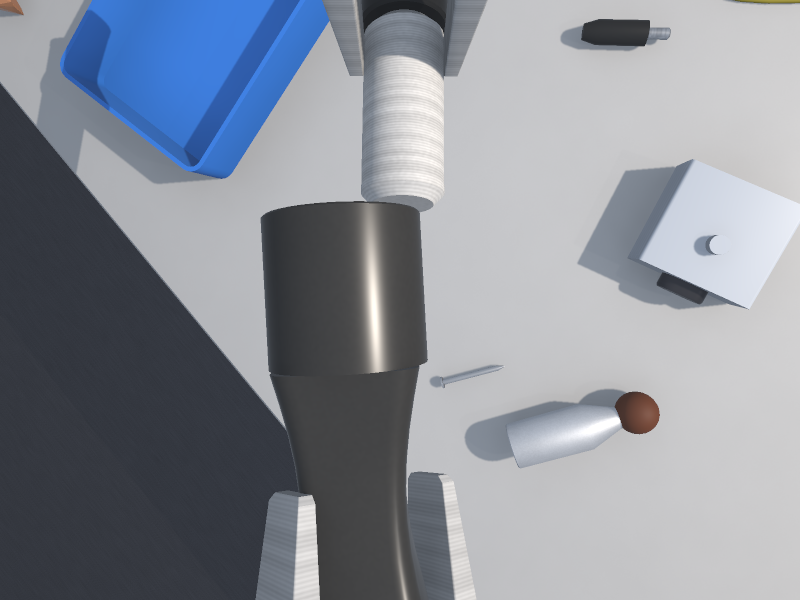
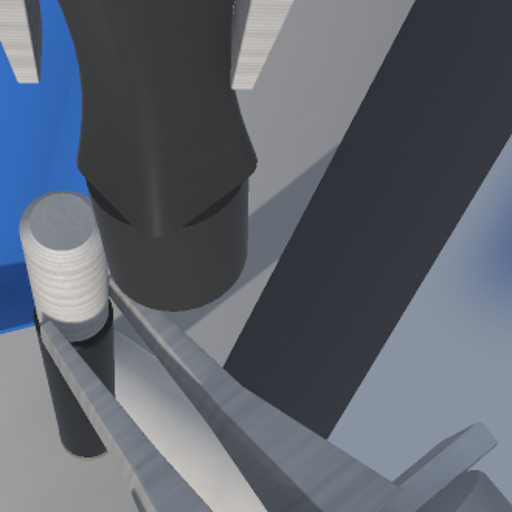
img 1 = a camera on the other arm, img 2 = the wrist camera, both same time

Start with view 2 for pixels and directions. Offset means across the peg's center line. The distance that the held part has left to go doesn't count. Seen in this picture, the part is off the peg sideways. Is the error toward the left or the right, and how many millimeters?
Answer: Toward the right, 19.5 mm
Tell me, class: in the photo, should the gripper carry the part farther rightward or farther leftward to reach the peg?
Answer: It should carry it farther leftward.
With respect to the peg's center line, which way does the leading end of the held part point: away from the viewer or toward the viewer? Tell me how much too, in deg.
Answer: Toward, 4°
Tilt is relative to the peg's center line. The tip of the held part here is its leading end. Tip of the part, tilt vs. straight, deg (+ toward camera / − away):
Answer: 4°
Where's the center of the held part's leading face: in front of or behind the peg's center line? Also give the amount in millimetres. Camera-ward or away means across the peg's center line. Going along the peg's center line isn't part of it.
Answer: In front, 10.5 mm
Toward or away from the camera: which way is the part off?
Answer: Toward the camera
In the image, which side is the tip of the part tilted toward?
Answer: Right
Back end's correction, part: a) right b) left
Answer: a
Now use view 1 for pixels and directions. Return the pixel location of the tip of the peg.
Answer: (402, 204)
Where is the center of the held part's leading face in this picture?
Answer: (341, 215)
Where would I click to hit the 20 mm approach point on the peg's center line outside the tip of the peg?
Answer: (401, 311)
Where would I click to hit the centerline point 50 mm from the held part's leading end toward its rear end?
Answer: (359, 554)
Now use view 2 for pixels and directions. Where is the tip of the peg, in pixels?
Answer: (62, 221)
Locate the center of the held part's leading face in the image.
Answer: (176, 250)
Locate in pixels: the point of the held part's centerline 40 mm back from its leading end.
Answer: (153, 58)
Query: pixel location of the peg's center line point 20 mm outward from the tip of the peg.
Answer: (53, 149)
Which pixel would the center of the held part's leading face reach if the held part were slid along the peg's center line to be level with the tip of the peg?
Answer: (173, 274)
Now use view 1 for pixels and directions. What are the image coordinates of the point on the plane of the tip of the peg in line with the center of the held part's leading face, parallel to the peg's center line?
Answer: (342, 163)
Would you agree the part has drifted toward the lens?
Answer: Yes
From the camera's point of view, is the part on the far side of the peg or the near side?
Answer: The near side
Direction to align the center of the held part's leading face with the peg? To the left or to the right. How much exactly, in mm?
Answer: Right, 10.1 mm
